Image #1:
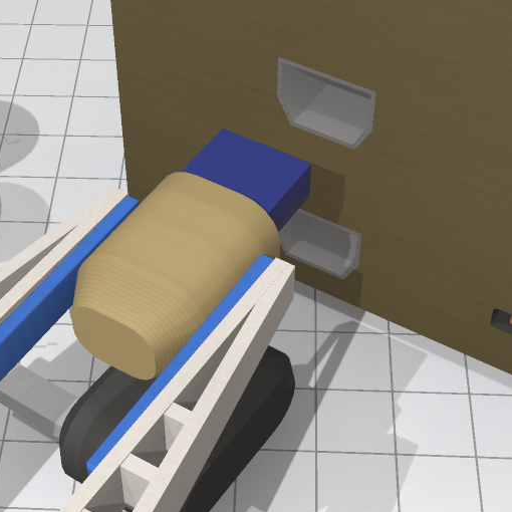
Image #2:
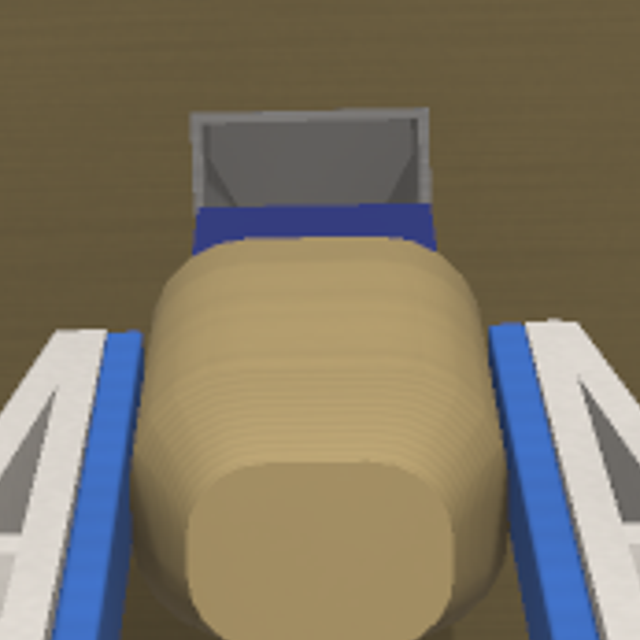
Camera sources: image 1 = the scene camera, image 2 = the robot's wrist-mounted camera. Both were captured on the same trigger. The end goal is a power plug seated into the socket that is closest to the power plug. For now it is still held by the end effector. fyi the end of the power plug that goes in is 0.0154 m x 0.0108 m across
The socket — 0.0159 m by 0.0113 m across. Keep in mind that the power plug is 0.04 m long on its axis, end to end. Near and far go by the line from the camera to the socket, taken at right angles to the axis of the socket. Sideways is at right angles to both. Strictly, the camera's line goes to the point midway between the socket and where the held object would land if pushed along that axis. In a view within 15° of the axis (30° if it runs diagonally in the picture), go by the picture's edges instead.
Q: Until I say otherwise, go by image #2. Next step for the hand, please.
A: It's lined up and straight, so slide it straight in.
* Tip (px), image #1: (266, 171)
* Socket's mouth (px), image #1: (324, 106)
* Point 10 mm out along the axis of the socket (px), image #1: (293, 141)
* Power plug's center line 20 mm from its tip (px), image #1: (194, 252)
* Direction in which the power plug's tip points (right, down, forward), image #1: [0.55, -0.63, 0.56]
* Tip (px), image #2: (315, 281)
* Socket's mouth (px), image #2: (311, 194)
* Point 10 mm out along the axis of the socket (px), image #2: (313, 240)
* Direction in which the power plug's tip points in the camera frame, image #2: [0.04, -0.19, 0.98]
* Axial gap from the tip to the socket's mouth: 18.3 mm
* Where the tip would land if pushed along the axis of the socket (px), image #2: (313, 193)
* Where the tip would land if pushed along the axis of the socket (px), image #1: (325, 106)
